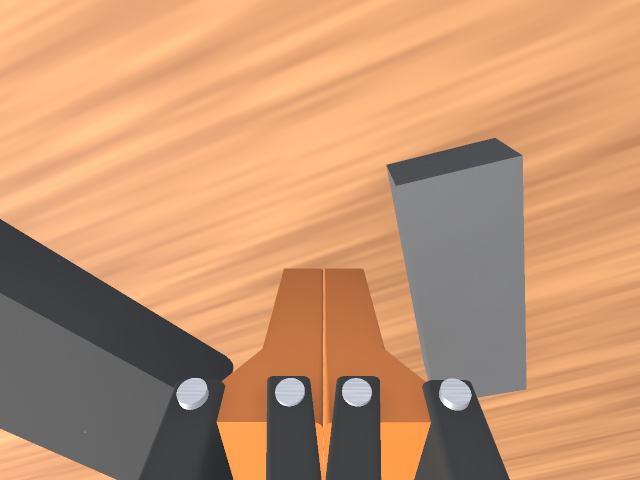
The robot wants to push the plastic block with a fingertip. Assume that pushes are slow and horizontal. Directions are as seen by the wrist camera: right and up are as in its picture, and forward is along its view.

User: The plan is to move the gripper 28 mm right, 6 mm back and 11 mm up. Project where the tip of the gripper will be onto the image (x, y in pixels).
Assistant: [447, 259]

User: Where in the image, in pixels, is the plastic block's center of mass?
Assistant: [462, 286]

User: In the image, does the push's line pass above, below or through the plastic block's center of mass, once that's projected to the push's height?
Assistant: Above it

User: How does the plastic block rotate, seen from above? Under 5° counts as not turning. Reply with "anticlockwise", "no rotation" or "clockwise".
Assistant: clockwise
